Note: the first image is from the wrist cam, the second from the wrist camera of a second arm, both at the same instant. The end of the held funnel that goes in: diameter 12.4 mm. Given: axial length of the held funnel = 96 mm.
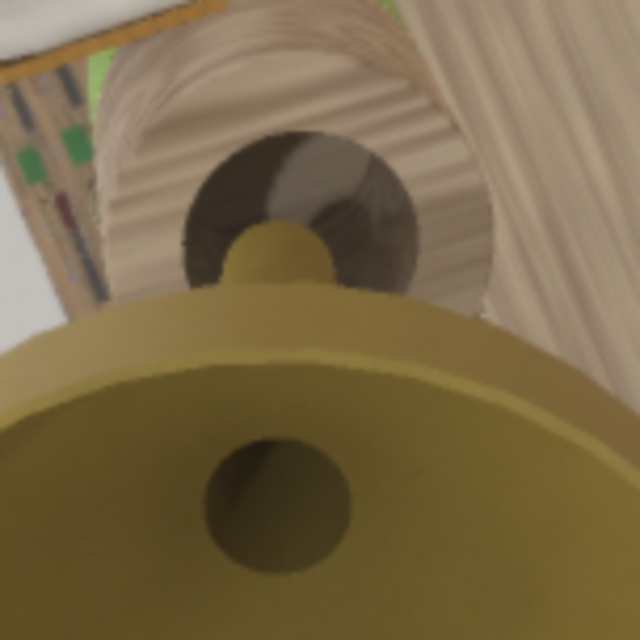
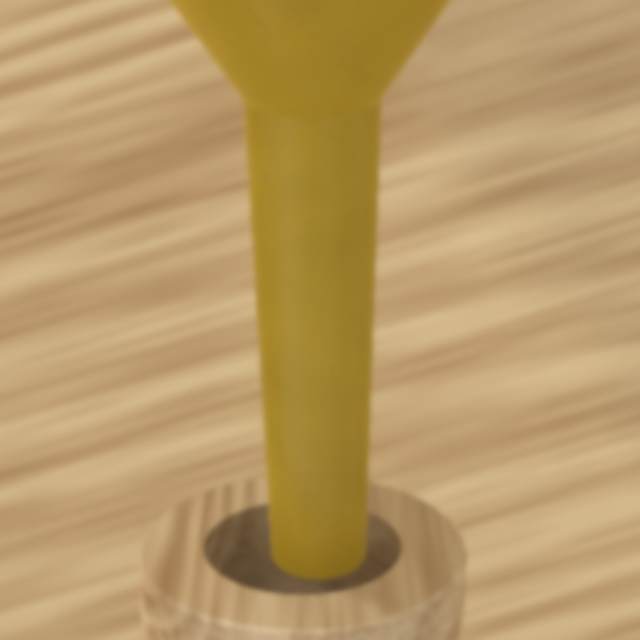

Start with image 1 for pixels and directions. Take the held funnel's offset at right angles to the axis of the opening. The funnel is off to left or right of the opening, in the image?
Left
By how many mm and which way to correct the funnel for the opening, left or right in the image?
2.6 mm right
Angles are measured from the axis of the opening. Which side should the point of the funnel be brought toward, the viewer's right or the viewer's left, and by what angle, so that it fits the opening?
The viewer's left, 5°
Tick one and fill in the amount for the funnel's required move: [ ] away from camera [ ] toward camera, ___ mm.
Toward camera, 1.7 mm
